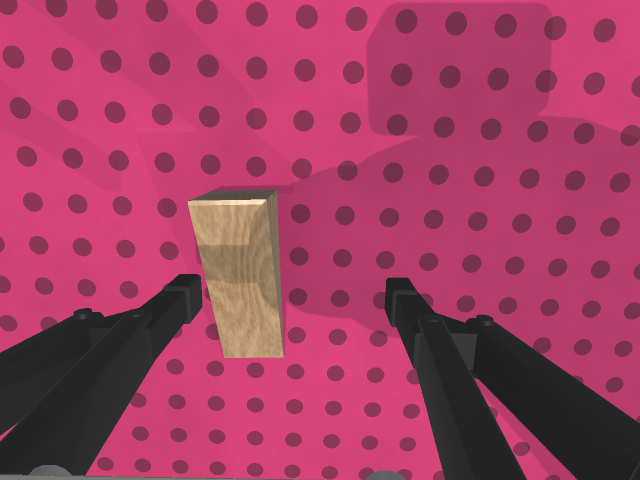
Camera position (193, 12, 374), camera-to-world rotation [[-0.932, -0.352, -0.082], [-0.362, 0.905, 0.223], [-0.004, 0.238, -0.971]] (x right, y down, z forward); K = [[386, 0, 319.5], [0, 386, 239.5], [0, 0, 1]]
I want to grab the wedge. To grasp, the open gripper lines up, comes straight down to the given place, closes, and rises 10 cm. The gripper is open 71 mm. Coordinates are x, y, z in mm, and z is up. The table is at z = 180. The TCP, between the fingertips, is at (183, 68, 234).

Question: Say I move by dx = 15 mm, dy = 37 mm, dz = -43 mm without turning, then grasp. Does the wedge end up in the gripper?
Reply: Yes.

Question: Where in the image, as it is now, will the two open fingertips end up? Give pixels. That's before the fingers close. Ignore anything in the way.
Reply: (178, 313) and (316, 316)
